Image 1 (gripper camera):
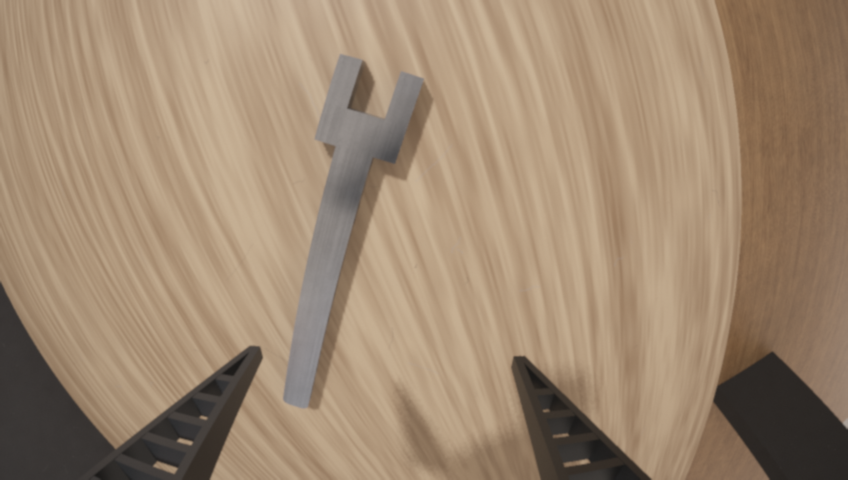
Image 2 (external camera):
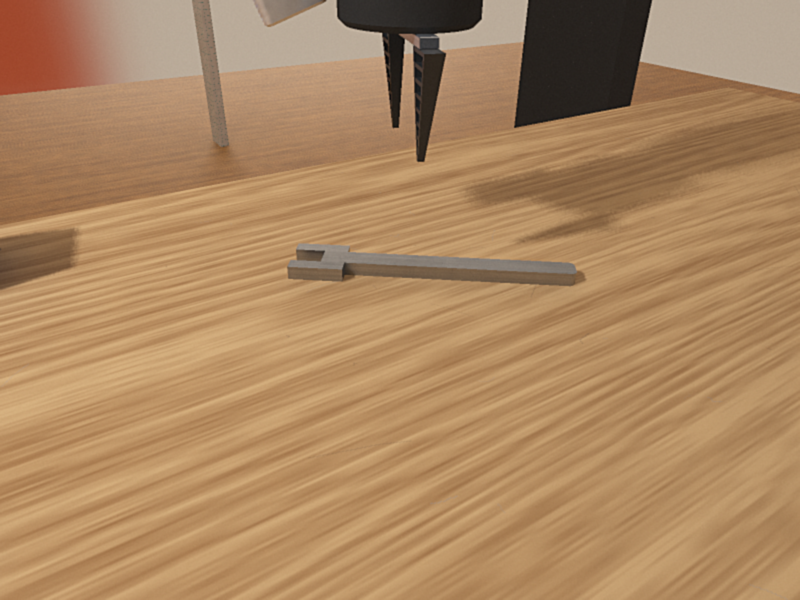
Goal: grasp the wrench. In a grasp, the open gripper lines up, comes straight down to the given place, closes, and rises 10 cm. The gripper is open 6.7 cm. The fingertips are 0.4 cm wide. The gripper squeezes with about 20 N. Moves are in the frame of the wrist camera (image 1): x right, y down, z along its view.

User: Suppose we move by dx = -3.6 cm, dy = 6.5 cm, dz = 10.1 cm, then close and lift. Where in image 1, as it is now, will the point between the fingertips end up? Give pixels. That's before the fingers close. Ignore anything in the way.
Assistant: (342, 407)

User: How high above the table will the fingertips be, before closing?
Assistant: 0.6 cm

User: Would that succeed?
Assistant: No

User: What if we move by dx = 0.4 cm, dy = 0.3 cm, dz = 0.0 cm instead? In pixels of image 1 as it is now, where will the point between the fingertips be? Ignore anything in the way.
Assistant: (399, 373)

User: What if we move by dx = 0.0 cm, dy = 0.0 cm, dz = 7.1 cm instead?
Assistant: (400, 310)
